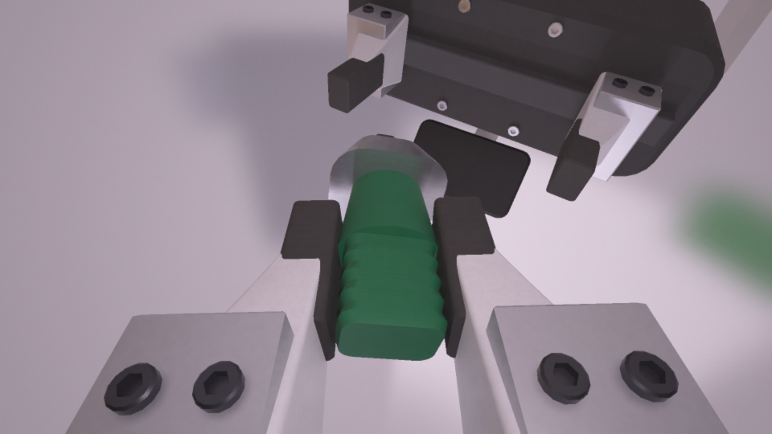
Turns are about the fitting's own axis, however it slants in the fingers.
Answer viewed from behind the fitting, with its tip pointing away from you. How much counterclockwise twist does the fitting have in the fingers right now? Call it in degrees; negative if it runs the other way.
-11

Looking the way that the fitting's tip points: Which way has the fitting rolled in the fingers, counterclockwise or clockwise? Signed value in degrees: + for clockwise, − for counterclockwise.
11
